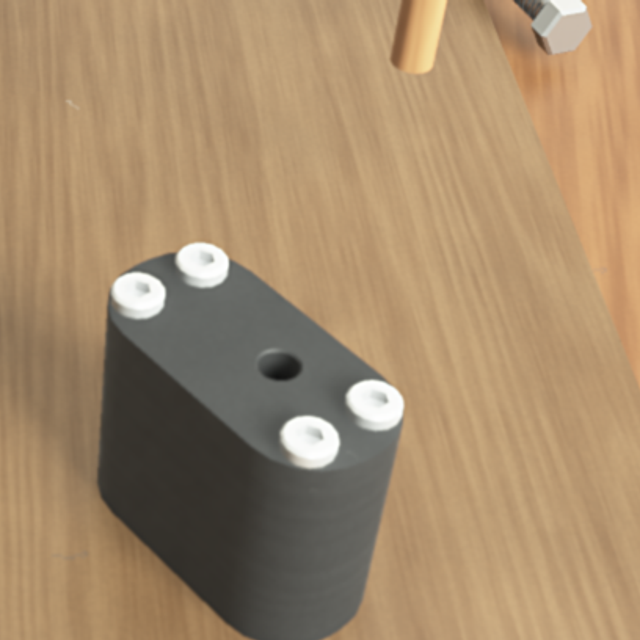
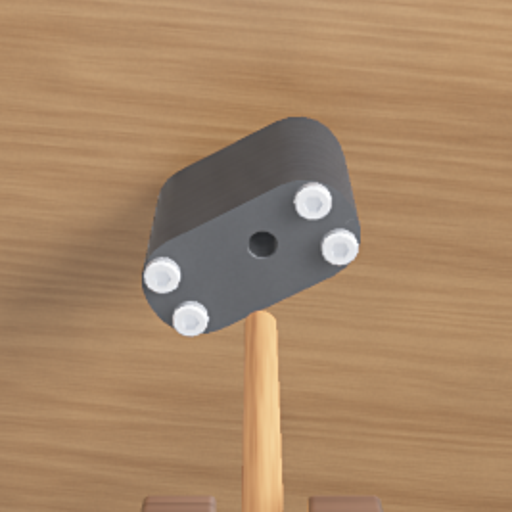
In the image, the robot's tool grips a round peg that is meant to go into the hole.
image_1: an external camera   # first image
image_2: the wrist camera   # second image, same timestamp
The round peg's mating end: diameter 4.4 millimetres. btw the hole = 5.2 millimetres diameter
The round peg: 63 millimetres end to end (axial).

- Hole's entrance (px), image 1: (279, 365)
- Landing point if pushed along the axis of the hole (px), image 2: (258, 197)
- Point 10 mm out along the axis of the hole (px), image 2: (263, 272)
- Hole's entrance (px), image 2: (262, 245)
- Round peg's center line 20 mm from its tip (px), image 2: (261, 415)
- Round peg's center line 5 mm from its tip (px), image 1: (419, 19)
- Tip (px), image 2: (260, 324)
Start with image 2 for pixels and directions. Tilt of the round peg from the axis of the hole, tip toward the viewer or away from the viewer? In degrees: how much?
Away, 0.6 degrees
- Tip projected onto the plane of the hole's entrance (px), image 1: (354, 355)
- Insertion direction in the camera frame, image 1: [-0.05, 0.71, 0.70]
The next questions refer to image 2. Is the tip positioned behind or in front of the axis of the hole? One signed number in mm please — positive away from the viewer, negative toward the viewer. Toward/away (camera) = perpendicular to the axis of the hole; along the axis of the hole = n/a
-9.5
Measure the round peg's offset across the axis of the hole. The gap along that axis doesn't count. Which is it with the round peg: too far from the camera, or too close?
Too close to the camera, 9.5 mm.
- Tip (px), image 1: (411, 61)
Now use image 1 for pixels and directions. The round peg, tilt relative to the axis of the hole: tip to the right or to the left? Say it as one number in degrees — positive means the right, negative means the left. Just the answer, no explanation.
-0.5
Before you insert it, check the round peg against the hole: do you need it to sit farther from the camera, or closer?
Closer
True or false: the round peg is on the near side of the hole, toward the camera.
False
